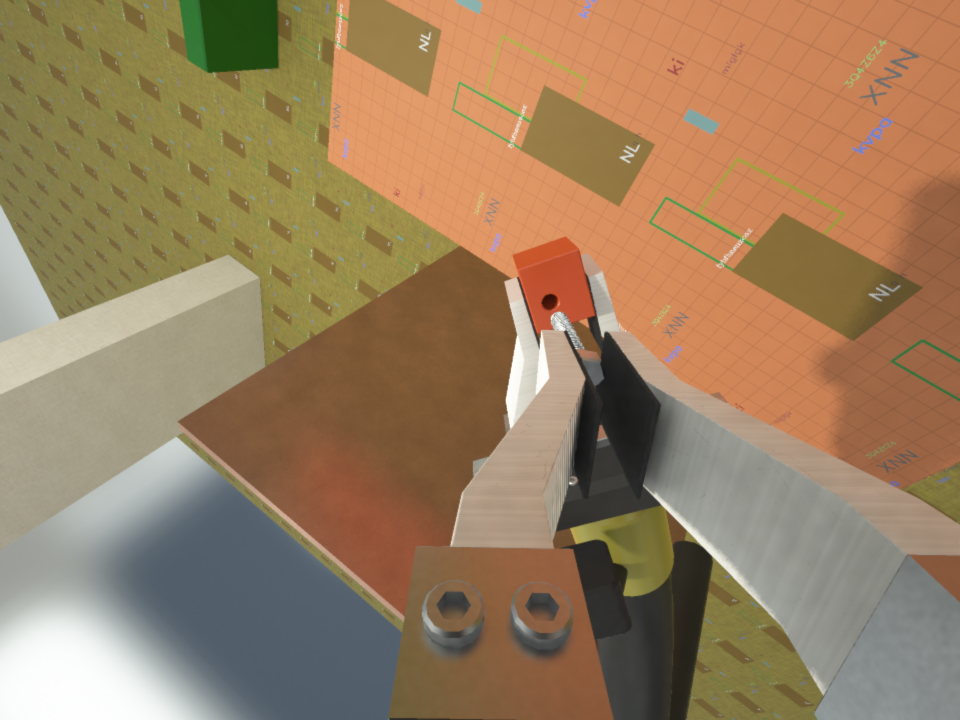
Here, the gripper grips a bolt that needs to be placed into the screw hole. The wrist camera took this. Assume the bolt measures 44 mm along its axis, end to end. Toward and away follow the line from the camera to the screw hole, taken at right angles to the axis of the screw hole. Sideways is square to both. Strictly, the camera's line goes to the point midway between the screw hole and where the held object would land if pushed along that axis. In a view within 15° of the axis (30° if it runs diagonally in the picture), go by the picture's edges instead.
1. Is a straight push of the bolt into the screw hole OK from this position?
Yes. It's lined up and straight, so guide it straight in.
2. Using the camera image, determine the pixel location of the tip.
(558, 319)
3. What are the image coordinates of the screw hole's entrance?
(550, 302)
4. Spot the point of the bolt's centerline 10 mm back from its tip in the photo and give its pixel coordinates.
(563, 329)
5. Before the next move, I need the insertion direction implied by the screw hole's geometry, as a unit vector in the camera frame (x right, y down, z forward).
[0.00, -0.42, 0.91]
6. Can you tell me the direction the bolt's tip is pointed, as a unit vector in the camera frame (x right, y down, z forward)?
[0.00, -0.41, 0.91]
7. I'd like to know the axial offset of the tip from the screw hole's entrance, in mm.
20.3
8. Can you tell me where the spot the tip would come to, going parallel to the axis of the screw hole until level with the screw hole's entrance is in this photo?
(550, 301)
